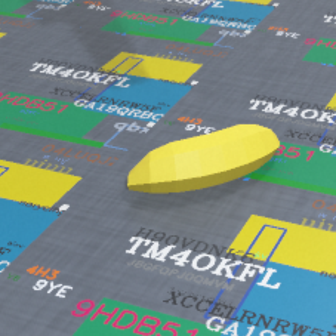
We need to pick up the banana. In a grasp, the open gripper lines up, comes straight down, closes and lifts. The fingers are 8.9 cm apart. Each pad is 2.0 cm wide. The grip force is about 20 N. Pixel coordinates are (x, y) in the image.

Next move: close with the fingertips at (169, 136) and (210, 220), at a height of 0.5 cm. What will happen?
It's held firmly, and lifts cleanly.
